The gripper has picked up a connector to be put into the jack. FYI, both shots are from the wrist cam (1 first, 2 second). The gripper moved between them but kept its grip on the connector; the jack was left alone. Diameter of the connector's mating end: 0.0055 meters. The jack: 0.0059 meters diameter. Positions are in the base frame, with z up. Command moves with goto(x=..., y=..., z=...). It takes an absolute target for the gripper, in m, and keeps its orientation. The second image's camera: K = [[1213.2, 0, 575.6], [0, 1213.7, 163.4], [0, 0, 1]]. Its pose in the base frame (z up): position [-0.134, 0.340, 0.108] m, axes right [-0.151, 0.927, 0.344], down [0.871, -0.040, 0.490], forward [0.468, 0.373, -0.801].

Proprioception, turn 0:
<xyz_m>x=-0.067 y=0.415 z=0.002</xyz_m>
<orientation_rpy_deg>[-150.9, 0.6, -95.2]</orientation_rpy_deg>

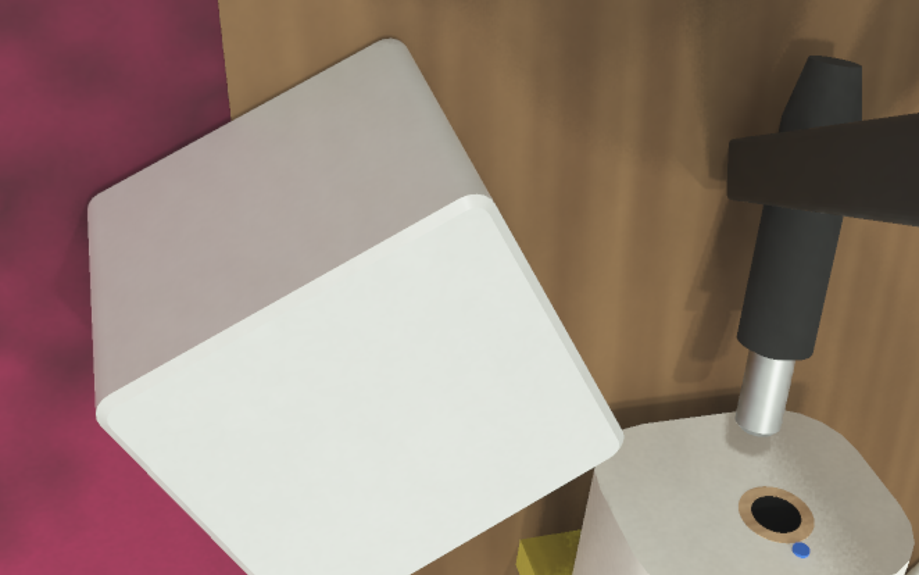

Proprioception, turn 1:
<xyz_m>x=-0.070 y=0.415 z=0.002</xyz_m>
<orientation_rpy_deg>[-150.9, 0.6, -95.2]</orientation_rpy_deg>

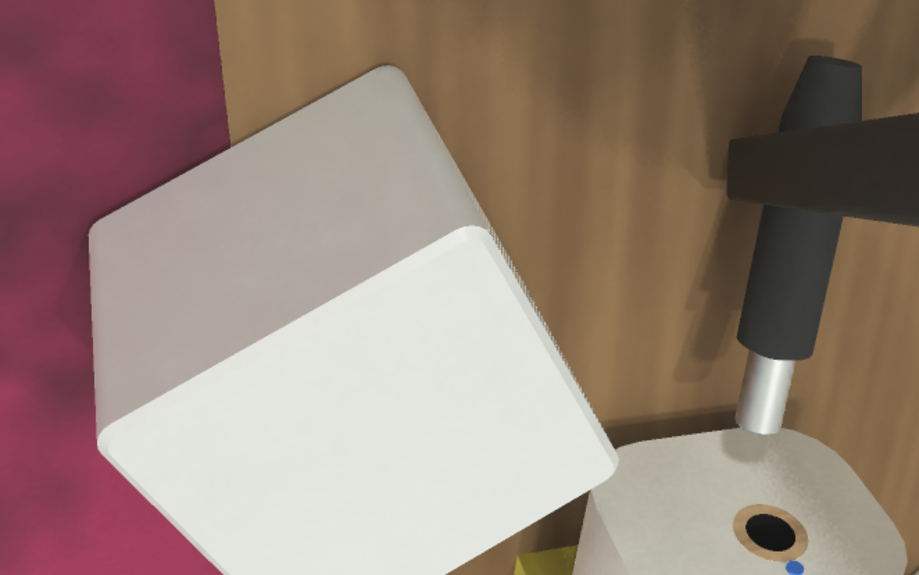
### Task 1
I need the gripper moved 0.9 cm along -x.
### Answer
goto(x=-0.079, y=0.415, z=0.002)
